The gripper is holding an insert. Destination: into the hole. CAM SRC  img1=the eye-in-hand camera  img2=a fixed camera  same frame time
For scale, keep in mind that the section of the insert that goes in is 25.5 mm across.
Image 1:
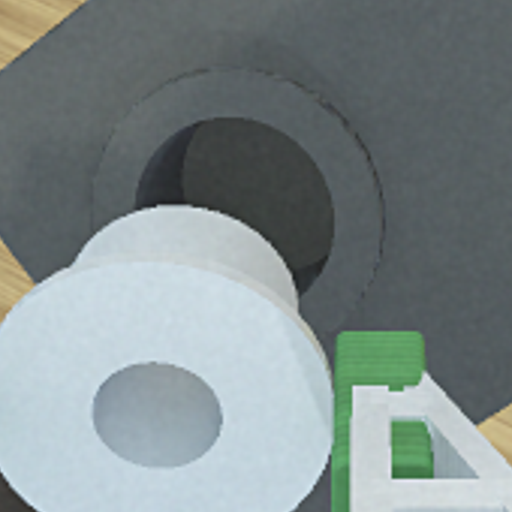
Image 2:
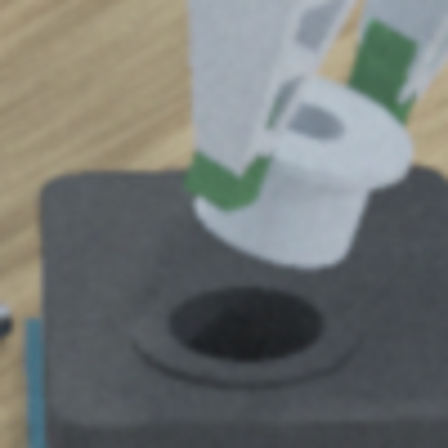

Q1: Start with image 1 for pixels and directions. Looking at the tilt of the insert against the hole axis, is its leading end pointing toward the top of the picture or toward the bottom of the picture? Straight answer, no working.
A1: Up
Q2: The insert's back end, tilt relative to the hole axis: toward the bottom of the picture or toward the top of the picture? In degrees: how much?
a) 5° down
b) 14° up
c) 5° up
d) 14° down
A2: d
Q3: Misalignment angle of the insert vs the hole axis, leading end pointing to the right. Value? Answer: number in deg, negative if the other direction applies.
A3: -9
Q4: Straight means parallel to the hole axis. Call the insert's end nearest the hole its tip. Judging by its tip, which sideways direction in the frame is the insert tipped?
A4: Left
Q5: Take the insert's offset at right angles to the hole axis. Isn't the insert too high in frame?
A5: No
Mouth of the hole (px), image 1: (233, 218)
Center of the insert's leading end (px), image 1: (182, 308)
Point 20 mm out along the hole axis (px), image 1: (185, 263)
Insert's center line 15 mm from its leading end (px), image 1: (163, 390)
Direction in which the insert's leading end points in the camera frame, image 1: [0.00, -0.41, 0.91]
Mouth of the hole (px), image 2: (246, 323)
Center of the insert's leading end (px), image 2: (271, 223)
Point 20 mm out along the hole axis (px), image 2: (247, 214)
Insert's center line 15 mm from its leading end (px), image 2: (300, 142)
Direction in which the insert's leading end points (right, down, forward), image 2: [-0.26, 0.82, 0.51]
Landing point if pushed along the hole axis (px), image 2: (270, 333)
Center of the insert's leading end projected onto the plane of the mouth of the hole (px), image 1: (230, 257)
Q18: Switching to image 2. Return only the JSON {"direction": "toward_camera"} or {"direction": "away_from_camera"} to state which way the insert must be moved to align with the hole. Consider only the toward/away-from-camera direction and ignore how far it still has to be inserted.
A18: {"direction": "away_from_camera"}
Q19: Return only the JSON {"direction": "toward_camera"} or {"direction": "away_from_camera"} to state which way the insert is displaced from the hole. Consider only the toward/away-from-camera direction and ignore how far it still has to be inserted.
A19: {"direction": "toward_camera"}
